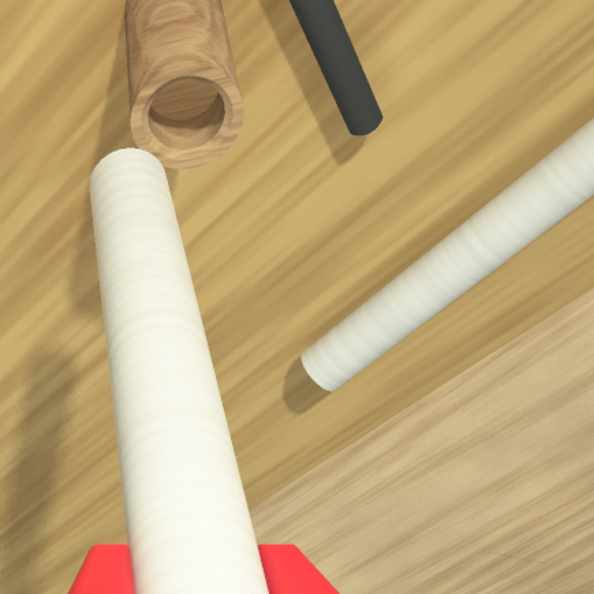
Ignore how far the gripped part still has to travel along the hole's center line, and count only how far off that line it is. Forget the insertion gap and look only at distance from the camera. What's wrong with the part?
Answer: Too far from the camera.
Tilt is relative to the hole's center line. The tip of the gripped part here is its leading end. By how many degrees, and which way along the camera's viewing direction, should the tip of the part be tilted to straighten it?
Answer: 6.4° toward the camera
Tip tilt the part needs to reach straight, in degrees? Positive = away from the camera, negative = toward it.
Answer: -6.4°
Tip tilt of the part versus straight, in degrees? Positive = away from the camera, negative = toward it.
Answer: +6.4°
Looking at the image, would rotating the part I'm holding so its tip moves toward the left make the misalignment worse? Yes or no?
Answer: Yes
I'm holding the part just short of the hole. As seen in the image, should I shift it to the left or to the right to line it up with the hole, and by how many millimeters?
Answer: To the right, 13 mm
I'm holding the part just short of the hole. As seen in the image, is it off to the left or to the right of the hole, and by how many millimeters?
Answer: To the left, 13 mm
